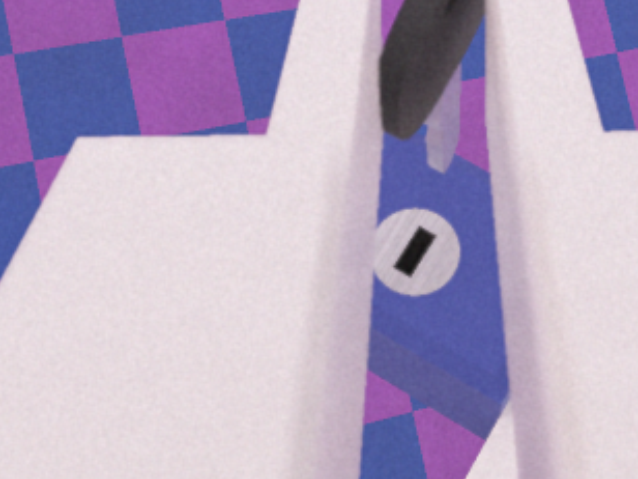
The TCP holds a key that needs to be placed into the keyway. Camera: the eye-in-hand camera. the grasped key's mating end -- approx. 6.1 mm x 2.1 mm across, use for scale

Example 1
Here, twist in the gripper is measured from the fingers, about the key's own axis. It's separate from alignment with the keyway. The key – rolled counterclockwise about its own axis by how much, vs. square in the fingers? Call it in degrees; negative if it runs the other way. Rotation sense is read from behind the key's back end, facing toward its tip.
-28
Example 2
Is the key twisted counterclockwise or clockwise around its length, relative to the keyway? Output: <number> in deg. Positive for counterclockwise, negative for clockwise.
3
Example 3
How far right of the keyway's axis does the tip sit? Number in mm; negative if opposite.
3.6
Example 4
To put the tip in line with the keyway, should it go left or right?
left
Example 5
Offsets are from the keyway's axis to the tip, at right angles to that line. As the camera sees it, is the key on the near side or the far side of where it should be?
the far side
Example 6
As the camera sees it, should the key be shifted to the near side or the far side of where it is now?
the near side
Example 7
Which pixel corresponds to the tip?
(440, 163)
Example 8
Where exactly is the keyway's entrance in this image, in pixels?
(414, 251)
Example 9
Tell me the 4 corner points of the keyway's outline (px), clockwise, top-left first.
(419, 225), (437, 235), (410, 278), (392, 267)
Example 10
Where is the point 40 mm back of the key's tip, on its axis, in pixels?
(440, 25)
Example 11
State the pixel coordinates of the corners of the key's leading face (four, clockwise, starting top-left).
(436, 154), (451, 161), (444, 173), (429, 166)
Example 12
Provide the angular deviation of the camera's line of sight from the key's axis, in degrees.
21 degrees
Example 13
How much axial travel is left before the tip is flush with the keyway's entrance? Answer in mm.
17.3 mm
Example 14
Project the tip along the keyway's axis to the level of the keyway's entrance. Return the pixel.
(440, 209)
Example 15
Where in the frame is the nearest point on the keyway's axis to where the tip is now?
(412, 208)
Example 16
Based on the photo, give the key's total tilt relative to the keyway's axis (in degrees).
0 degrees
